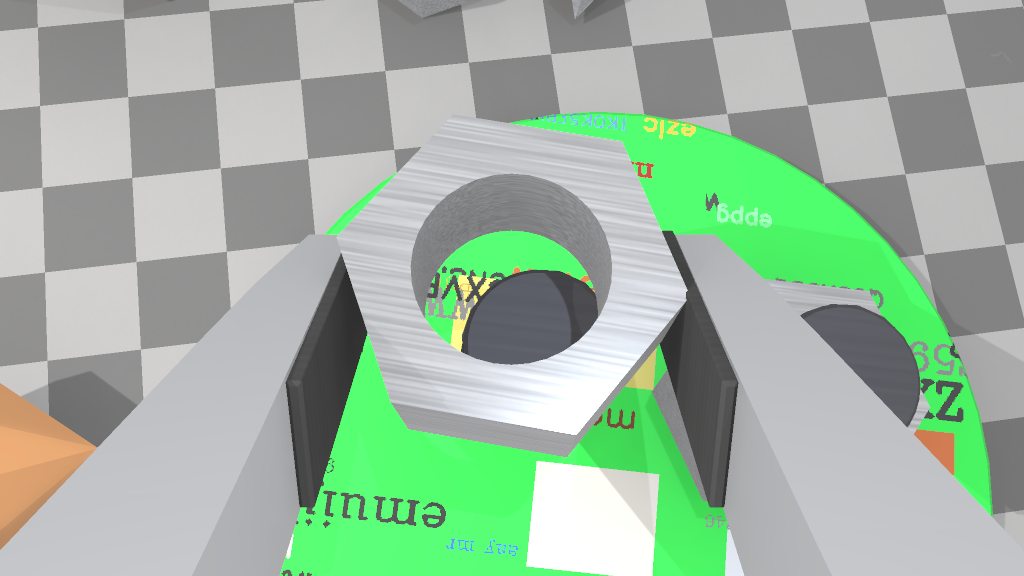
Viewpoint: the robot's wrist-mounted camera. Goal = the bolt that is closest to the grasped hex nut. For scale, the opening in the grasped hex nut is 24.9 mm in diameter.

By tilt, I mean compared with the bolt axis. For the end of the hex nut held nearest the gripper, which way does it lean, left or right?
left
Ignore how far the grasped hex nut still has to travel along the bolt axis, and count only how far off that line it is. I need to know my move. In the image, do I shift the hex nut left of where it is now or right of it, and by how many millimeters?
Right of it, 4.6 mm
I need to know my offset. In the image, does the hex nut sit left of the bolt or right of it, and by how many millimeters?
Left of it, 4.6 mm
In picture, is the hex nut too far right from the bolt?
No
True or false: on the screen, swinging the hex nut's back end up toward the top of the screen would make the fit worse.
True
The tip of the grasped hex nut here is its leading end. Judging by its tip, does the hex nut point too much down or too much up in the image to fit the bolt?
down
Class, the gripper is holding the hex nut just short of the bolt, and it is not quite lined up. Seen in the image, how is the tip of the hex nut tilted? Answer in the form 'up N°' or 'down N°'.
down 5°
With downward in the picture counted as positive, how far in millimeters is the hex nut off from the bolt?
-3.5 mm
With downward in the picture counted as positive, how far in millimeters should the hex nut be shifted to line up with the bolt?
+3.5 mm
